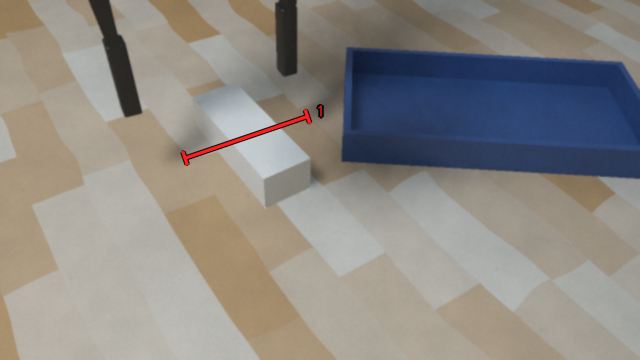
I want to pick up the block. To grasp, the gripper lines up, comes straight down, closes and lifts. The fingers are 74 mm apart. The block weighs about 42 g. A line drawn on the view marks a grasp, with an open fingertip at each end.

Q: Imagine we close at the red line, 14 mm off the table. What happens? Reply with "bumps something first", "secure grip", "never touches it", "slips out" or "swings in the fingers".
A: secure grip
